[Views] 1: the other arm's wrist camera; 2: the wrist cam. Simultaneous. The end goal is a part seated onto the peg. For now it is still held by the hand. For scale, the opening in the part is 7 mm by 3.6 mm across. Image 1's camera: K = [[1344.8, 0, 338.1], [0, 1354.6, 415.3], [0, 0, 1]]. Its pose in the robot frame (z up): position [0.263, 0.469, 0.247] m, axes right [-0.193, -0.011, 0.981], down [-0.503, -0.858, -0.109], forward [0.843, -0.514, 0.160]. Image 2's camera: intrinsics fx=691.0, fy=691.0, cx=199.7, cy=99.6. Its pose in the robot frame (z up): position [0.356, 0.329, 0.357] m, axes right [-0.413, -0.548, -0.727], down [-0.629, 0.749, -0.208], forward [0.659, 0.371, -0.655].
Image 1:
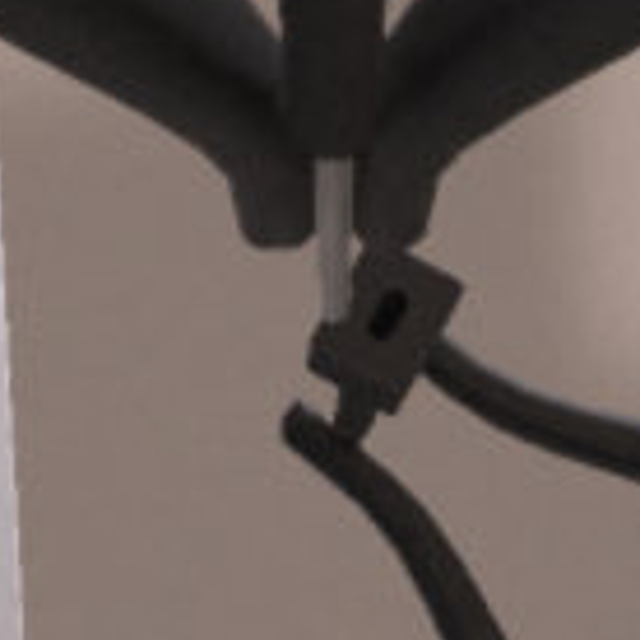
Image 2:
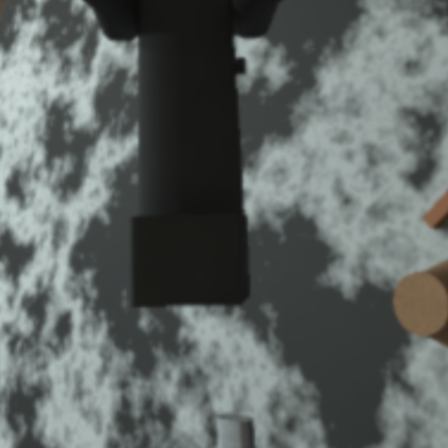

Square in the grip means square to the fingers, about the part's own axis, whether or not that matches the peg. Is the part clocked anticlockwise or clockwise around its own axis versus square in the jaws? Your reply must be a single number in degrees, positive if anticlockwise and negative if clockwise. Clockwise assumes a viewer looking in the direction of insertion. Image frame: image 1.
-10

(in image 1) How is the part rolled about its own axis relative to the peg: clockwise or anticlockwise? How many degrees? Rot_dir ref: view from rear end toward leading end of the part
Anticlockwise, 30°

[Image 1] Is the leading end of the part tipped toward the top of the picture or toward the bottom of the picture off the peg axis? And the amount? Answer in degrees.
Up, 1°

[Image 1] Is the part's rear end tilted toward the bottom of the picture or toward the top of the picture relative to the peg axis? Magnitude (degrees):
Down, 1°

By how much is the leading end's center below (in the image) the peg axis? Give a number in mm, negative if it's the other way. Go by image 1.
-2

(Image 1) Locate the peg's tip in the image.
(334, 292)

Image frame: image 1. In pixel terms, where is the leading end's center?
(387, 315)

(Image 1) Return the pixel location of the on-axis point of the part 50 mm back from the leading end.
(364, 391)

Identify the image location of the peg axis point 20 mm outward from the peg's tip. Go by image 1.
(334, 331)

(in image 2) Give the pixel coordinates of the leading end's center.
(192, 301)

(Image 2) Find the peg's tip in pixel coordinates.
(235, 417)

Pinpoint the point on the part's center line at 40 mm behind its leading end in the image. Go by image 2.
(186, 54)

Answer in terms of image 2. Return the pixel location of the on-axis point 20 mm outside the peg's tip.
(225, 286)

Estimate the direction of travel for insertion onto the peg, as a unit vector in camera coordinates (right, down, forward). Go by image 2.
[0.06, 0.98, -0.17]

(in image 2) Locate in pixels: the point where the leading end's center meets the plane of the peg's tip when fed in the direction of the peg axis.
(200, 427)

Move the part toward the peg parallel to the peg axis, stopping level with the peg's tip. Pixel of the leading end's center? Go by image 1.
(393, 277)
